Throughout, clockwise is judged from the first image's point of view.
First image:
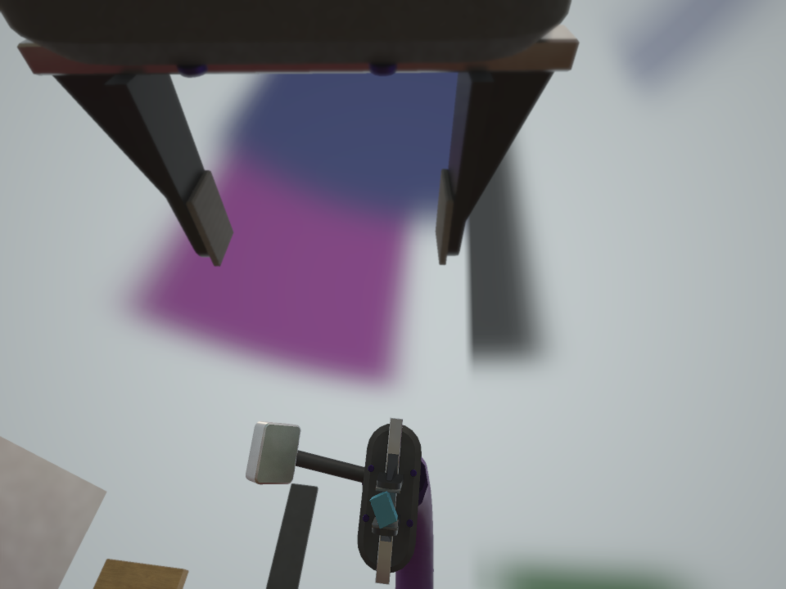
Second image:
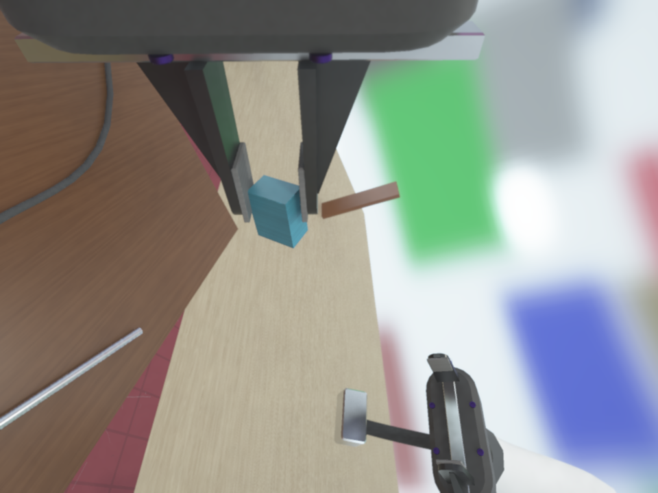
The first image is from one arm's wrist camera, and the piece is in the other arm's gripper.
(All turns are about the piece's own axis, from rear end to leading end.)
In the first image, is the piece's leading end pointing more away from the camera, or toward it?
toward
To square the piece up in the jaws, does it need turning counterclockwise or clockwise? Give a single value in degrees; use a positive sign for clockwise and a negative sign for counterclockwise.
28
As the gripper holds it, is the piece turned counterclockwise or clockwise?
counterclockwise
